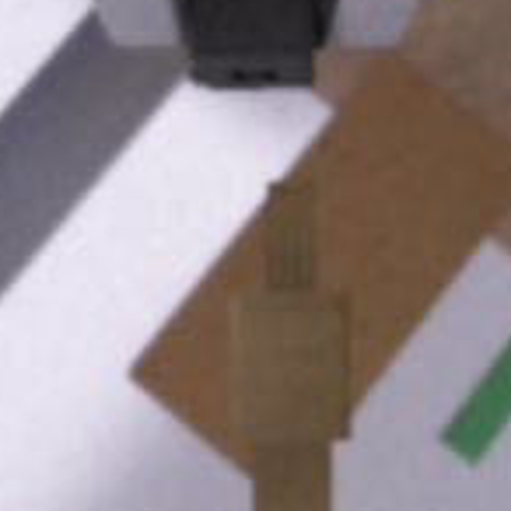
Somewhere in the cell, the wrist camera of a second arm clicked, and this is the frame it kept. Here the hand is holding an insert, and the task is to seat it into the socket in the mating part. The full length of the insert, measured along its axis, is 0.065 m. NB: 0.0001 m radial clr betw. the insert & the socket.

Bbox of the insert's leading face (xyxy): [266, 180, 315, 188]

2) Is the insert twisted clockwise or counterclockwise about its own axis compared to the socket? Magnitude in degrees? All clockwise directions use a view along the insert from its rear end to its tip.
Unclear from this view: somewhere between 13.0° clockwise and 22.0° counterclockwise. A closer look or another angle would help.

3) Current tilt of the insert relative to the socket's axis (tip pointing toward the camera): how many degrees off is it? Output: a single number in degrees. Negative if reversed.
0.0

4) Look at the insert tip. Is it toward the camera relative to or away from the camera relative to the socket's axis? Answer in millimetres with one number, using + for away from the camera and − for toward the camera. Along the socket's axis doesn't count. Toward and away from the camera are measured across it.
-3.6

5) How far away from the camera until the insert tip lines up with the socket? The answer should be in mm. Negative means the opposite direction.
3.6
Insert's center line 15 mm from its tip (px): x=291, y=355
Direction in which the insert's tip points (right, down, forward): [0.00, -0.97, 0.26]
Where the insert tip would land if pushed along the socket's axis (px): x=289, y=65
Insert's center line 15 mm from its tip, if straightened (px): x=291, y=355

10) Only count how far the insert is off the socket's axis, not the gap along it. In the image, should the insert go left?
Yes

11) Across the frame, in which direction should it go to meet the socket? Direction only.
left
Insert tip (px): x=290, y=184

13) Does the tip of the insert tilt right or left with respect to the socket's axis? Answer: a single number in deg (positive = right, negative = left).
0.0
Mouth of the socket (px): x=255, y=76
